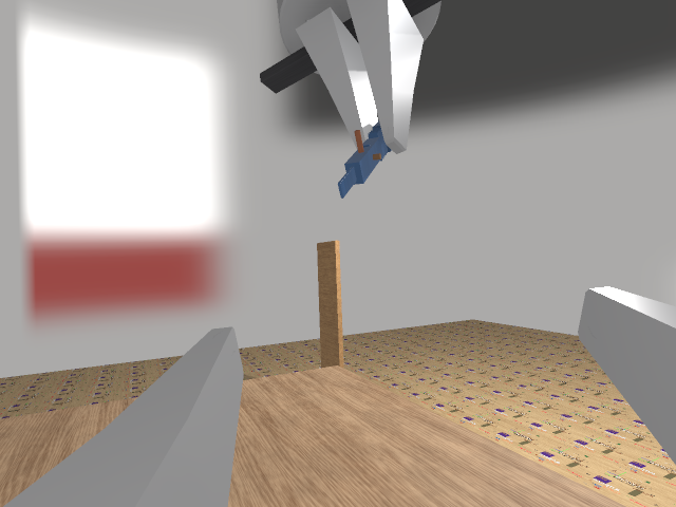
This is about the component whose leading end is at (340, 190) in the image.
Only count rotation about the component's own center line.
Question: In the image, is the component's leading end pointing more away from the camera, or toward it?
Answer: toward
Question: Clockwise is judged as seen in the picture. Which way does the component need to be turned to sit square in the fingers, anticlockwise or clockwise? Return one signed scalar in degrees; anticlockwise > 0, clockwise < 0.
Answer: 14
